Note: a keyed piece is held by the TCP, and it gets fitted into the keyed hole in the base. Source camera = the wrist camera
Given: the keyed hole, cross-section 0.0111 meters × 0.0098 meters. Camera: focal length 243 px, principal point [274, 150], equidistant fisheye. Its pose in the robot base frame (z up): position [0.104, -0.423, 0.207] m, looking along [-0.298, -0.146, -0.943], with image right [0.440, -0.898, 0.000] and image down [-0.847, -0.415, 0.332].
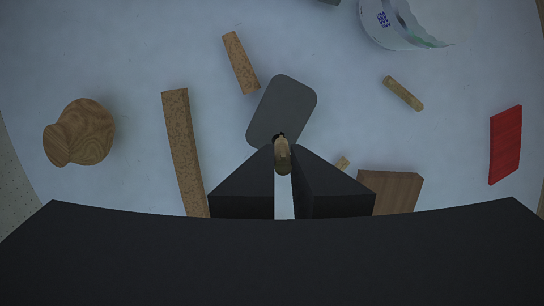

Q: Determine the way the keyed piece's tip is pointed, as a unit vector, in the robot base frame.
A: [0.00, 0.00, -1.00]
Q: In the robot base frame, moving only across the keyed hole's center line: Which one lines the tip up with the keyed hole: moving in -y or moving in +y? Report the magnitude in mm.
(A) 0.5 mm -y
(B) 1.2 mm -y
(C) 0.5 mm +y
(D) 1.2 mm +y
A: D
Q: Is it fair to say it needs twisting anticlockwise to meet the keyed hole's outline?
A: No
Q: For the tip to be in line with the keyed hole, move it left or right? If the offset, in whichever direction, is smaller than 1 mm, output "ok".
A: Left
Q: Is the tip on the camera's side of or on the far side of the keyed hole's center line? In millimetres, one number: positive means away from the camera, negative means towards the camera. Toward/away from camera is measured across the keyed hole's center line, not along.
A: -0.2
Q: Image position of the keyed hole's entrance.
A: [278, 140]
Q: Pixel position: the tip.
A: [281, 143]
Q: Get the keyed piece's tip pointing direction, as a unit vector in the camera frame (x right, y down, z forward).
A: [0.00, -0.33, 0.94]
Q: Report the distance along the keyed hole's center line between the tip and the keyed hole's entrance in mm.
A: 7.1 mm
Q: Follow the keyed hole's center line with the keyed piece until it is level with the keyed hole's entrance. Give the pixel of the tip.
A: [281, 140]
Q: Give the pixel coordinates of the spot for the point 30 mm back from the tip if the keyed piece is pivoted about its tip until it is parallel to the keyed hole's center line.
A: [282, 160]
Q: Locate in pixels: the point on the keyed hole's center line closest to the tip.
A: [279, 143]
